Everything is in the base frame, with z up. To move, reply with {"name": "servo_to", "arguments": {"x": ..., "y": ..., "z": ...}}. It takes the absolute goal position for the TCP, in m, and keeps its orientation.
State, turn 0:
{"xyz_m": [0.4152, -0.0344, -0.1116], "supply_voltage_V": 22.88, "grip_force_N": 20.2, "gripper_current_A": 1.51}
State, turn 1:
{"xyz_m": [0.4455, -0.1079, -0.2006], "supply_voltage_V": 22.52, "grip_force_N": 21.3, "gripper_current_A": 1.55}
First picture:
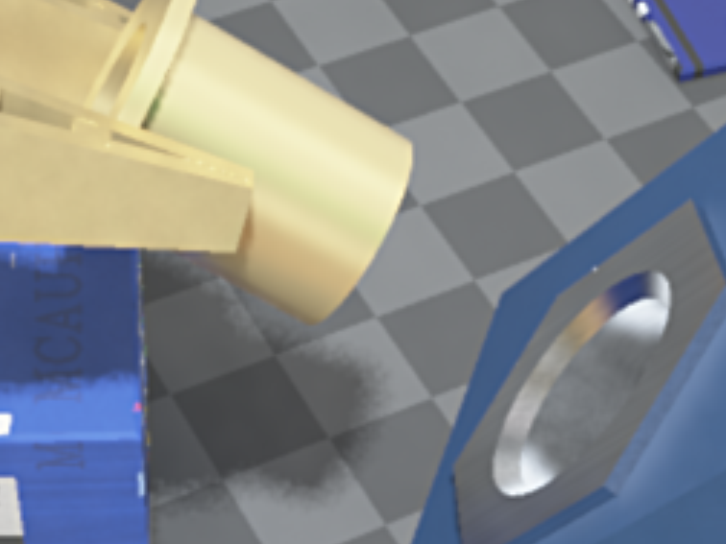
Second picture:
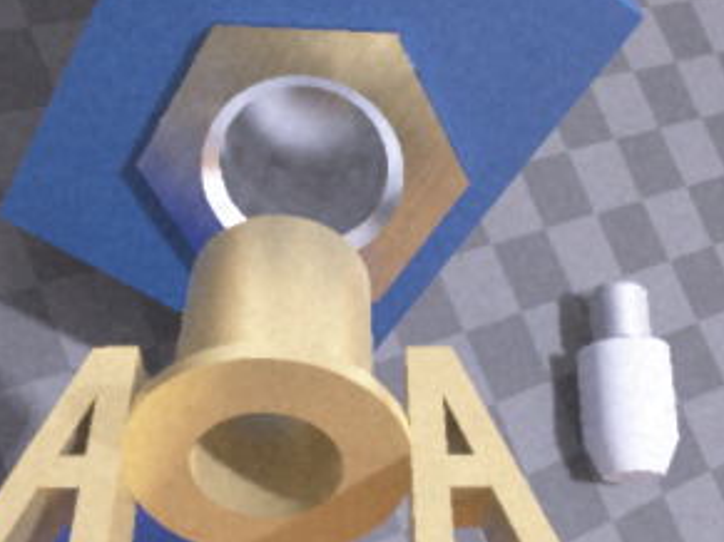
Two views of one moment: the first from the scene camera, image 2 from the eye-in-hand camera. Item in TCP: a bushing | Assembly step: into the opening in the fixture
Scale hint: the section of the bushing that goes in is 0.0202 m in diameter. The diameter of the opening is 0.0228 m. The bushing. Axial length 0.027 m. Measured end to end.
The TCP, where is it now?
[0.4455, -0.1079, -0.2006]
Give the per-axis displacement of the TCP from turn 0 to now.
[0.0303, -0.0735, -0.0890]
